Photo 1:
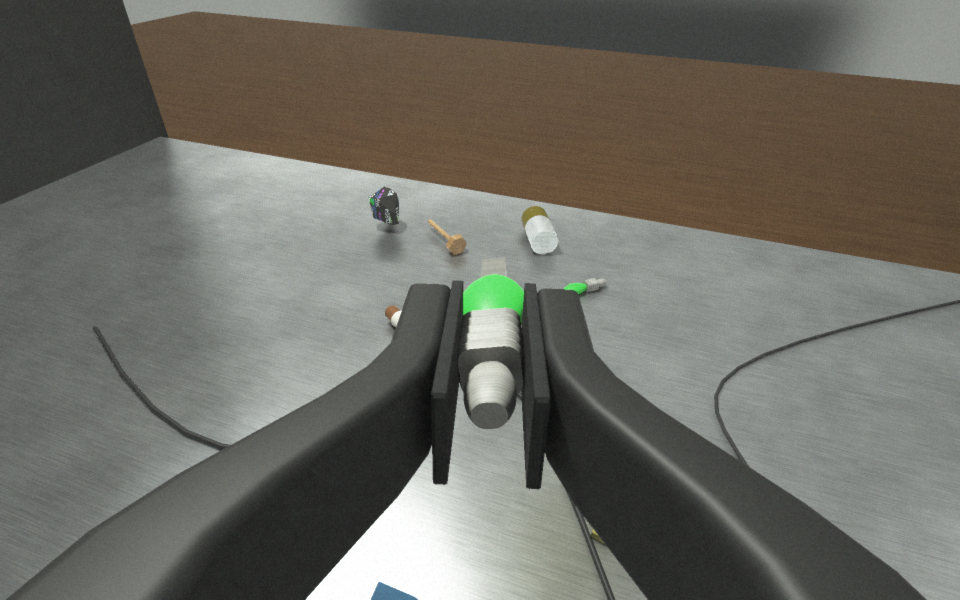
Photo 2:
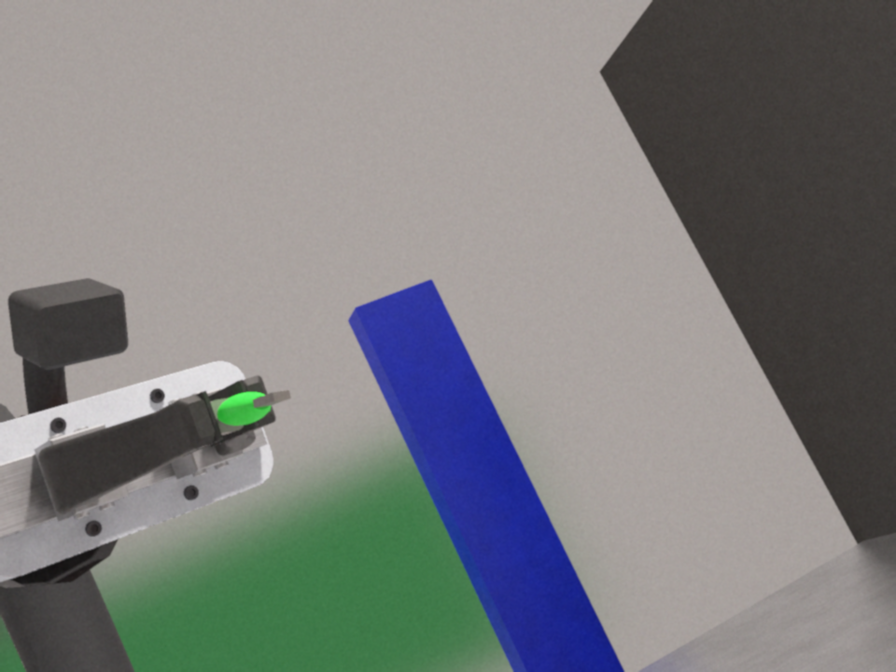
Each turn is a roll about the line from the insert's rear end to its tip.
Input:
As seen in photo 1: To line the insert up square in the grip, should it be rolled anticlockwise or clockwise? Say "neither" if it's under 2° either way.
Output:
Clockwise
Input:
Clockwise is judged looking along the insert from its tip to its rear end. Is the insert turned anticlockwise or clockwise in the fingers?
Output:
Clockwise
